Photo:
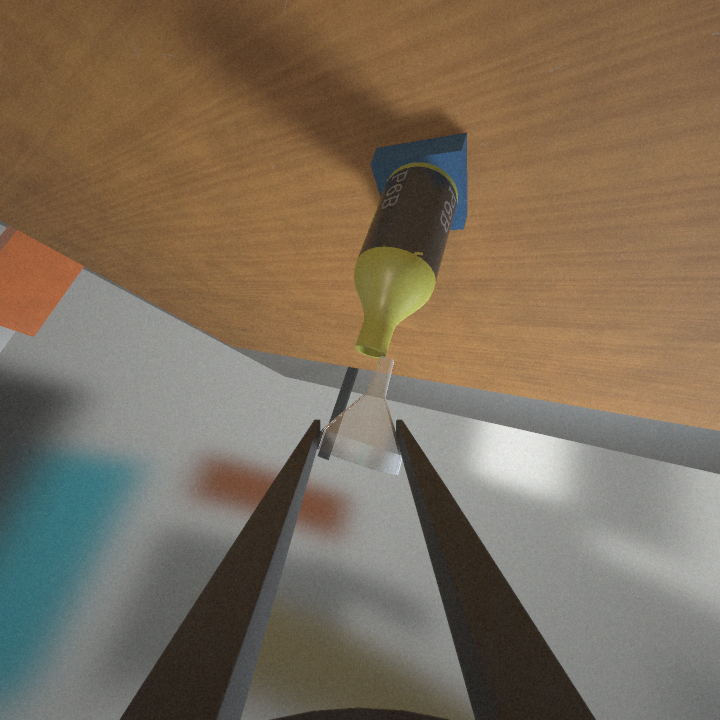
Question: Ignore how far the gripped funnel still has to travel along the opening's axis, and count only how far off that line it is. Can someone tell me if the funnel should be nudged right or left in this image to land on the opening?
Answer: It should be nudged left.

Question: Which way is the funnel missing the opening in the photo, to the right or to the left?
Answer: It's missing it to the right.
